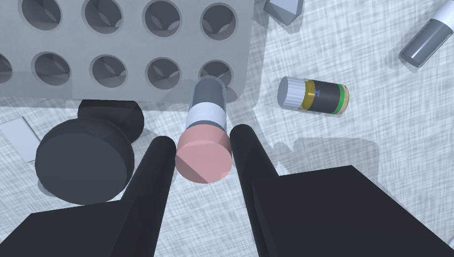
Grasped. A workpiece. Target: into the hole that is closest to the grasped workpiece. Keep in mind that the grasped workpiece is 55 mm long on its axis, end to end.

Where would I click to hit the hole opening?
x=216, y=77
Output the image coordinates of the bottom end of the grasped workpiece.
x=209, y=89
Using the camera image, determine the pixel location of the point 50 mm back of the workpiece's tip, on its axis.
x=204, y=153
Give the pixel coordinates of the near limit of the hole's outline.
x=213, y=62
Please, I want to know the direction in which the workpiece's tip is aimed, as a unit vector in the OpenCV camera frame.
[-0.01, -0.57, 0.82]
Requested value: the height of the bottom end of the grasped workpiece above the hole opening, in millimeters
18.9 mm
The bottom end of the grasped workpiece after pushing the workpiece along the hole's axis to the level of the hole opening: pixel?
x=207, y=78
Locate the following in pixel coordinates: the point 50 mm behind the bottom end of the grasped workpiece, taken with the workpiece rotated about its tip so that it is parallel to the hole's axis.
x=215, y=138
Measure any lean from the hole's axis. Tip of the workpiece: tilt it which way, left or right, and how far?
6° to the left
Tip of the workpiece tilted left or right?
Right
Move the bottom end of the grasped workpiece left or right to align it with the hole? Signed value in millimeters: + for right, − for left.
4.7
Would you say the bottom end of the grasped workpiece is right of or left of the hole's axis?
Left
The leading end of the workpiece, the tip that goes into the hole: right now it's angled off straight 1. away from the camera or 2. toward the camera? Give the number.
2
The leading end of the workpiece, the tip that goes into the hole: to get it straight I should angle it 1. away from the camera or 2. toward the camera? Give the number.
1
